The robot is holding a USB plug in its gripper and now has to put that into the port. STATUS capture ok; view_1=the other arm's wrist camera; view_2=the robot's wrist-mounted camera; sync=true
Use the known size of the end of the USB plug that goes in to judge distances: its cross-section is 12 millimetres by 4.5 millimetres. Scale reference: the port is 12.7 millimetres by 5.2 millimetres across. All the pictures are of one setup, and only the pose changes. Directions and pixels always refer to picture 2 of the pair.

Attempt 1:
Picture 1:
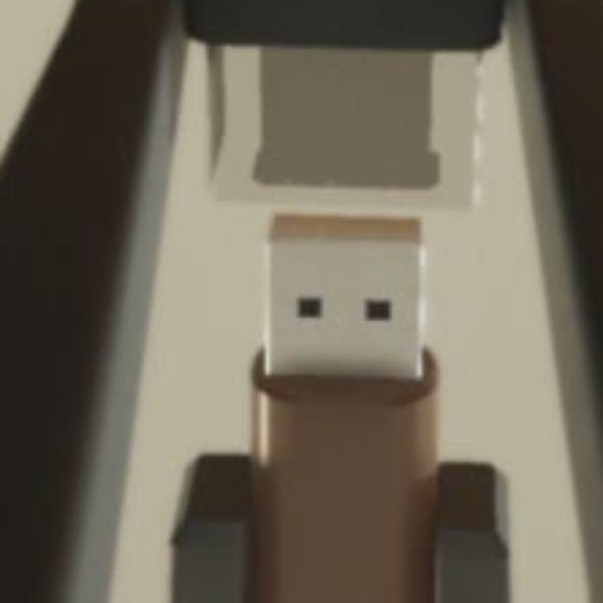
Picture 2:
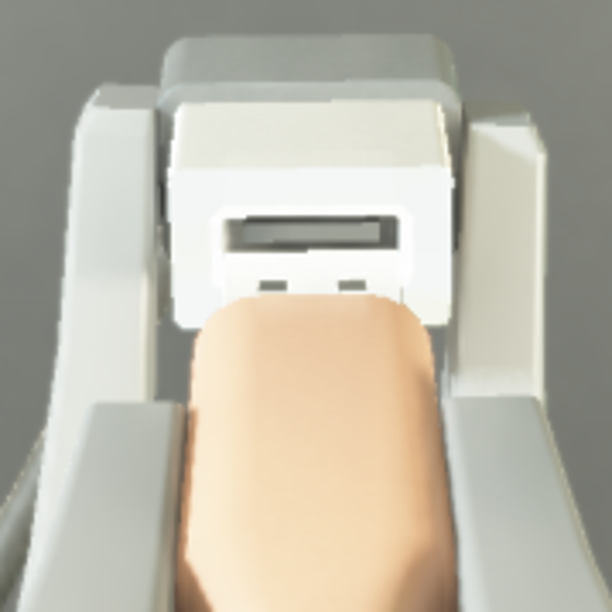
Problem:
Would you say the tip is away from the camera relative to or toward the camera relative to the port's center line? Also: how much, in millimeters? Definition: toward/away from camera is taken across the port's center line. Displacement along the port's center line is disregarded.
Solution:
0.0 mm

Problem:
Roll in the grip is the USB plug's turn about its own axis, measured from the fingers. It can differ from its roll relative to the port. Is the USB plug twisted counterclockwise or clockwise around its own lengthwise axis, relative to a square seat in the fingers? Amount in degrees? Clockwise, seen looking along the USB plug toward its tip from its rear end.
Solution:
0°

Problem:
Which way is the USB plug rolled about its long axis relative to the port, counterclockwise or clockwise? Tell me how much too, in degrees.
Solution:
0°

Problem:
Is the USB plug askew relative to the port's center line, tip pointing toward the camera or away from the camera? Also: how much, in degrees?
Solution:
0°
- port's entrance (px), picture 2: [311, 248]
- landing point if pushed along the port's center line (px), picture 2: [311, 248]
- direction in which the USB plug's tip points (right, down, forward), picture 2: [-0.02, -0.45, 0.89]

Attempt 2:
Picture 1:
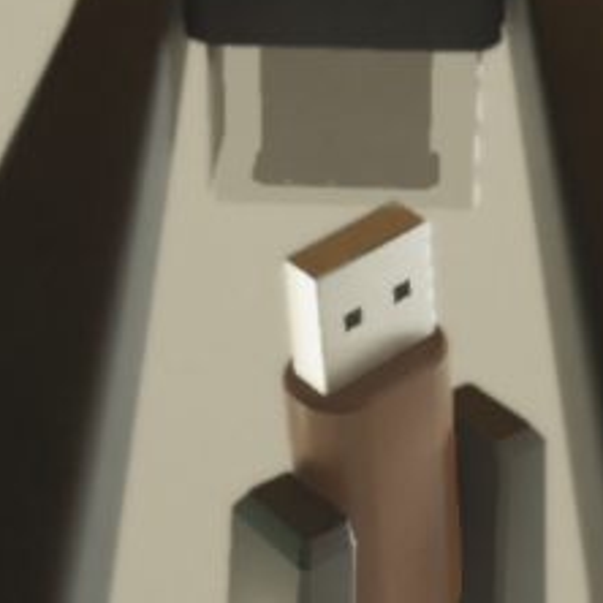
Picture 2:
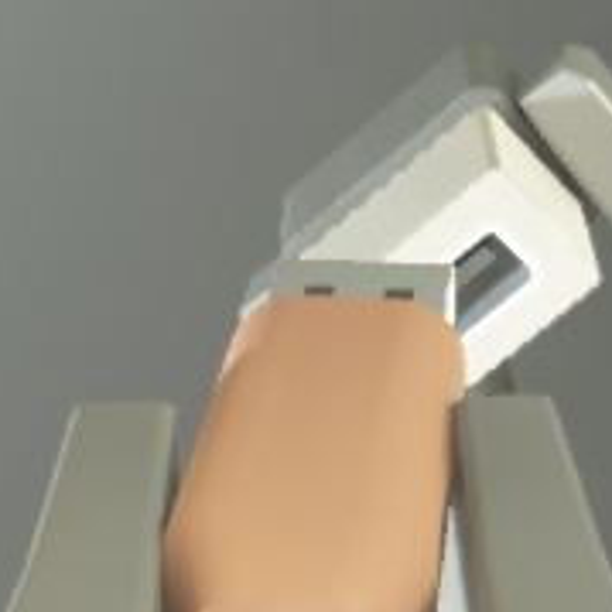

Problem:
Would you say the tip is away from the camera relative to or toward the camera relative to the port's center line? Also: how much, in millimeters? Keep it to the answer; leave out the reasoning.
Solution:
toward, 7.3 mm

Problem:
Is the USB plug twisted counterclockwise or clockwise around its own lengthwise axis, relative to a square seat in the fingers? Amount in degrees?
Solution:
0°

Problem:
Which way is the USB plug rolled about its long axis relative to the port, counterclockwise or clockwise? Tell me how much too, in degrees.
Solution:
clockwise, 42°

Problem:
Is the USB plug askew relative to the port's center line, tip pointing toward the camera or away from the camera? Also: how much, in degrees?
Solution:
away, 3°
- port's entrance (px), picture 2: [449, 305]
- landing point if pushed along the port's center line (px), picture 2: [362, 223]
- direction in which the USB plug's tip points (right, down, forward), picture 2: [0.10, -0.42, 0.90]

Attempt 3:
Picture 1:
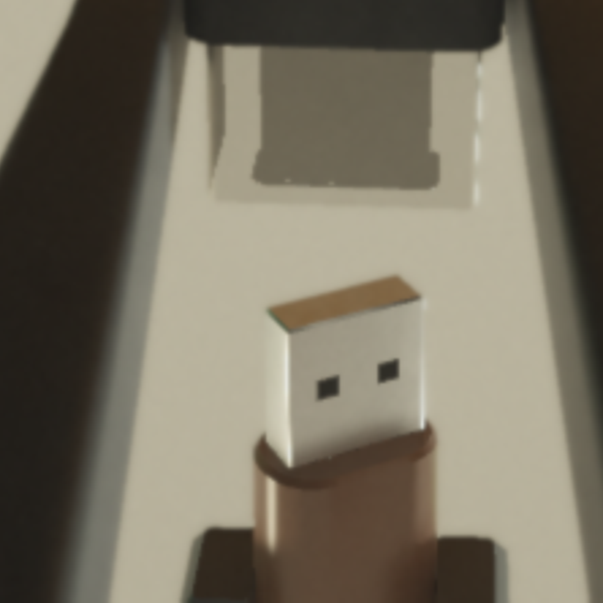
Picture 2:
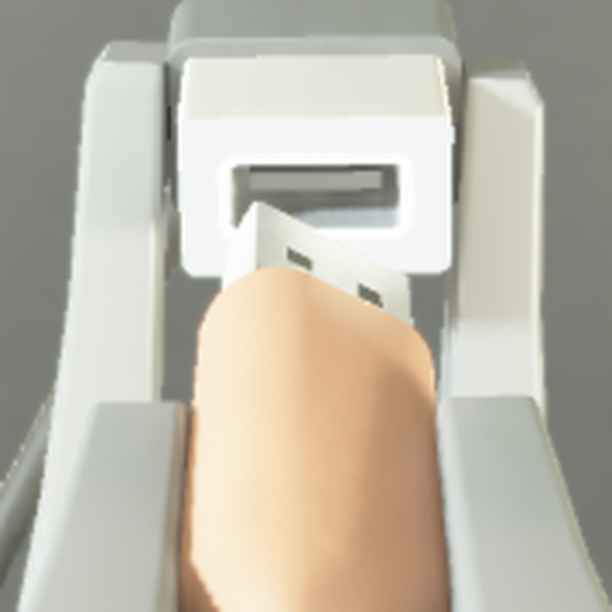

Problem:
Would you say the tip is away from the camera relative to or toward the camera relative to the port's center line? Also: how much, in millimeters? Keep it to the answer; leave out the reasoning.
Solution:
toward, 0.1 mm

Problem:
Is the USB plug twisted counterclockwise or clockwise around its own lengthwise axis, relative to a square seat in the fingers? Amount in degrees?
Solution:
clockwise, 30°

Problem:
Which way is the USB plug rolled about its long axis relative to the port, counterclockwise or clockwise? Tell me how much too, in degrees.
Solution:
clockwise, 30°

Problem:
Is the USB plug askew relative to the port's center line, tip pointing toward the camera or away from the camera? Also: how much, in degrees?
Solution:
toward, 3°
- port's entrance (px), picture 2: [315, 196]
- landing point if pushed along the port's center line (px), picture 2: [316, 195]
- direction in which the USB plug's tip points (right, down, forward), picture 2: [-0.01, -0.51, 0.86]

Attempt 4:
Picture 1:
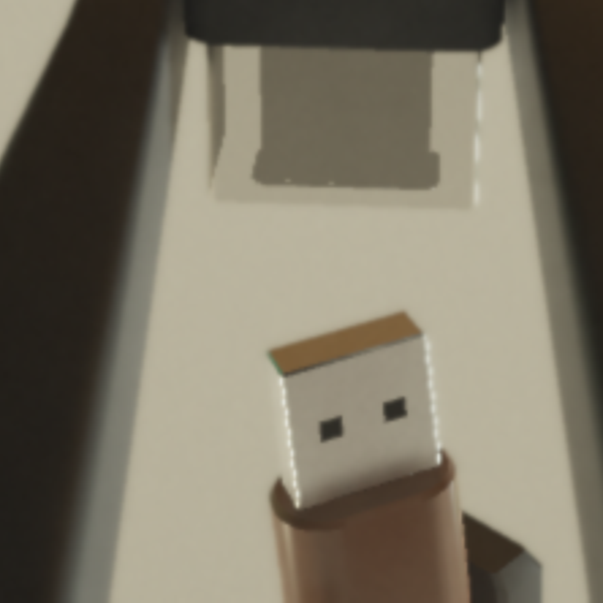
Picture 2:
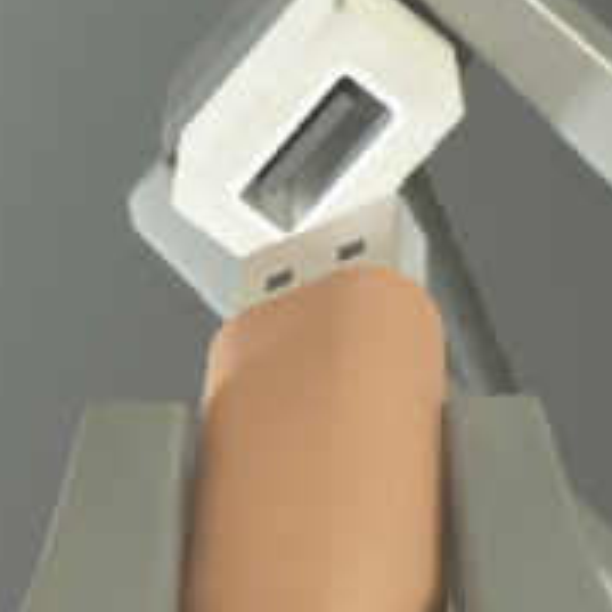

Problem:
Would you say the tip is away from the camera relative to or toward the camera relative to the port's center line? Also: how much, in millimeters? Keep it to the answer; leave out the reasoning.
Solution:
away, 1.1 mm

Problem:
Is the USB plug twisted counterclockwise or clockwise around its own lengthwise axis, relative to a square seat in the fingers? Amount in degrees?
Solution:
counterclockwise, 26°

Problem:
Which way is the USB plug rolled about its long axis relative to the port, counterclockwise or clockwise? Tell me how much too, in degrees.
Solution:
clockwise, 24°

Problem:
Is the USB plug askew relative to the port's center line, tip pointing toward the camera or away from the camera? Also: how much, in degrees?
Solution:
toward, 7°
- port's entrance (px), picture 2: [316, 155]
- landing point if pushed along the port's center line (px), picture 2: [332, 169]
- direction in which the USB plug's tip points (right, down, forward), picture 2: [0.02, -0.55, 0.83]

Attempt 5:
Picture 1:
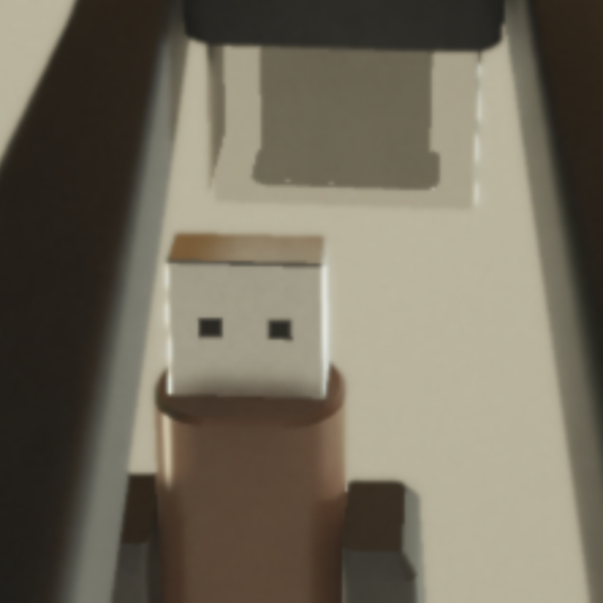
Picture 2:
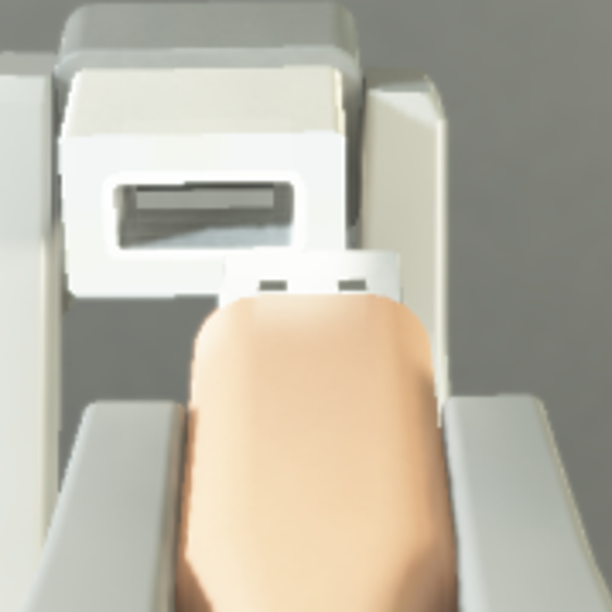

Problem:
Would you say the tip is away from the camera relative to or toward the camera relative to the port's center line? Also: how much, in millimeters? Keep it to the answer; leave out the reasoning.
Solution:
away, 2.1 mm

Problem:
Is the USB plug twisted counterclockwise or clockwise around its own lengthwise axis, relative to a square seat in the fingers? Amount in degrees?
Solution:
0°

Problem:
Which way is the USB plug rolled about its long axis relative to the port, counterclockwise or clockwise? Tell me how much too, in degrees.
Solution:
0°

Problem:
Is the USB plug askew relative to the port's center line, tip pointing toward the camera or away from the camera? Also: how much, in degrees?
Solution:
0°
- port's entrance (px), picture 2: [204, 215]
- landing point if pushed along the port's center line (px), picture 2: [310, 245]
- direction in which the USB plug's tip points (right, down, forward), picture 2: [-0.02, -0.45, 0.89]

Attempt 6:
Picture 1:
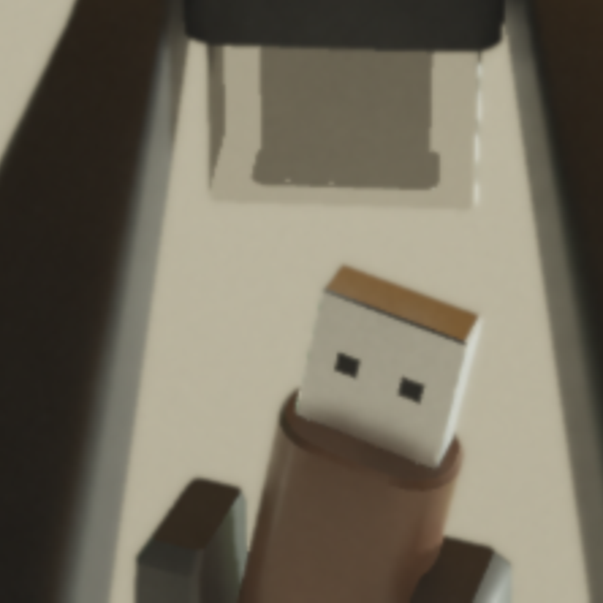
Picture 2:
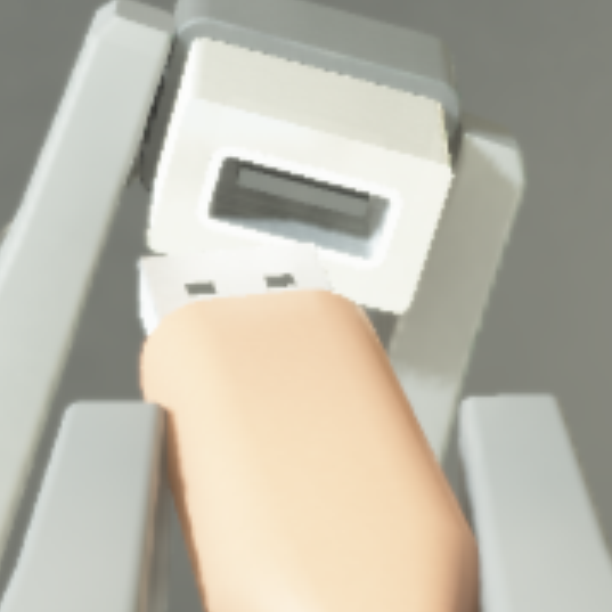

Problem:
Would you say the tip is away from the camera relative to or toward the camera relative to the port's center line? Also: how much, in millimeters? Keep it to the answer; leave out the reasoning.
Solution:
away, 0.9 mm

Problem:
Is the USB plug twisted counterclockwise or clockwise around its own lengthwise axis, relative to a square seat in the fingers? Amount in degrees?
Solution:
0°

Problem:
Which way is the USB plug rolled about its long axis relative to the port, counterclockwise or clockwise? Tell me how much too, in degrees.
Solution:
counterclockwise, 17°

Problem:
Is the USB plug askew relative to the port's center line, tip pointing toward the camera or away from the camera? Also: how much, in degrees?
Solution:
toward, 1°
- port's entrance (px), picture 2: [299, 208]
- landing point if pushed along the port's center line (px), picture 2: [231, 217]
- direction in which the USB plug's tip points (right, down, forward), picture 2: [-0.21, -0.46, 0.86]
